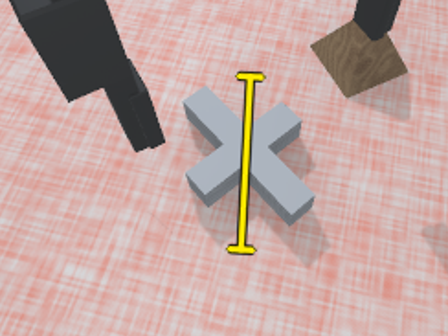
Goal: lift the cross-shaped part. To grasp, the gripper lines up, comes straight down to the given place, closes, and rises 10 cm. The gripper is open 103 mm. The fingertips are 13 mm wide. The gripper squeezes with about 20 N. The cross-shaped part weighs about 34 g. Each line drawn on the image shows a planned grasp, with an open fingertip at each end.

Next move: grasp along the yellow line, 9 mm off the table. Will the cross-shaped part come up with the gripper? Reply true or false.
true
